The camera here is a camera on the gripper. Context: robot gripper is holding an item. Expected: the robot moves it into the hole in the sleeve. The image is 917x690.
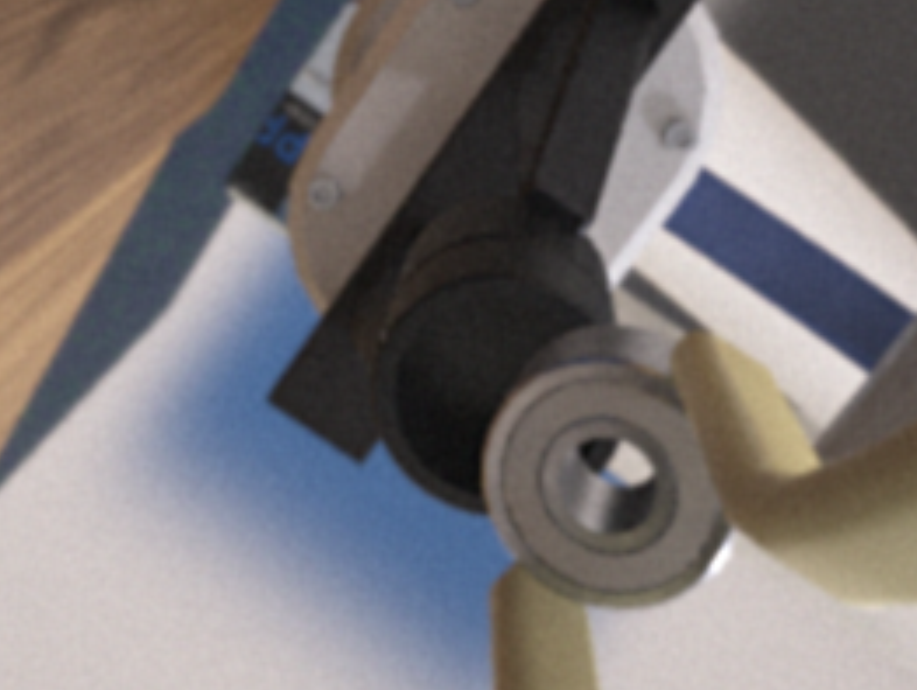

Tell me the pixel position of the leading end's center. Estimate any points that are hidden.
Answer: (620, 440)

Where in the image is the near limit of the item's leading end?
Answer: (618, 324)

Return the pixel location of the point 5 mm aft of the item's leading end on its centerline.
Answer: (612, 467)

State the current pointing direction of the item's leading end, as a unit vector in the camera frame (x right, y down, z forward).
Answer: [0.26, -0.03, 0.96]

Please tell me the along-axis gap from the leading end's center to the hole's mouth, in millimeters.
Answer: 12.4

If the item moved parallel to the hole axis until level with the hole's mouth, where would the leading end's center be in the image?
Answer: (609, 366)

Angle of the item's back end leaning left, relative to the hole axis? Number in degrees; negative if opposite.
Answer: 9

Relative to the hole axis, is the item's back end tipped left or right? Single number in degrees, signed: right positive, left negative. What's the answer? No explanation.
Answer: -9

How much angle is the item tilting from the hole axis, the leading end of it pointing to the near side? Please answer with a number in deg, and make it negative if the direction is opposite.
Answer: -7

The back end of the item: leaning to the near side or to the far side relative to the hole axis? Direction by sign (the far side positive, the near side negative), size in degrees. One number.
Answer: -7

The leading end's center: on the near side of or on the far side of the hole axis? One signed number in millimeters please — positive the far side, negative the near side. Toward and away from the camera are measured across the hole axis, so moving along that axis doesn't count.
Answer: -2.8

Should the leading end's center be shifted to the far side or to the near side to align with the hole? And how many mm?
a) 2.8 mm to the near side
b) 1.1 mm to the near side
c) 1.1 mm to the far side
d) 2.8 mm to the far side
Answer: d

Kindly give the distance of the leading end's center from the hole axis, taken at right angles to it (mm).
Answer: 9.3
